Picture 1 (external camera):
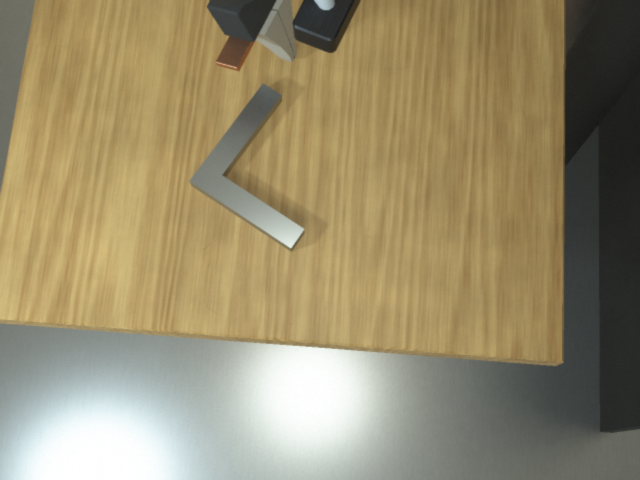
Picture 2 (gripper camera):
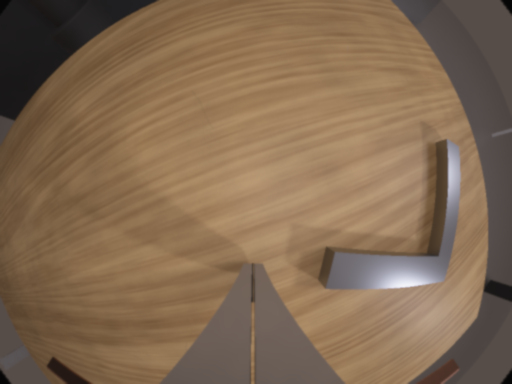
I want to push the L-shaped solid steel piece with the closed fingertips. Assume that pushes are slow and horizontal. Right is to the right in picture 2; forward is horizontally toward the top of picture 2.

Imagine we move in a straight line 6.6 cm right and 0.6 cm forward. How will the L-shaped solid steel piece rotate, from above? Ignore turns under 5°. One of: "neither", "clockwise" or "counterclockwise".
neither
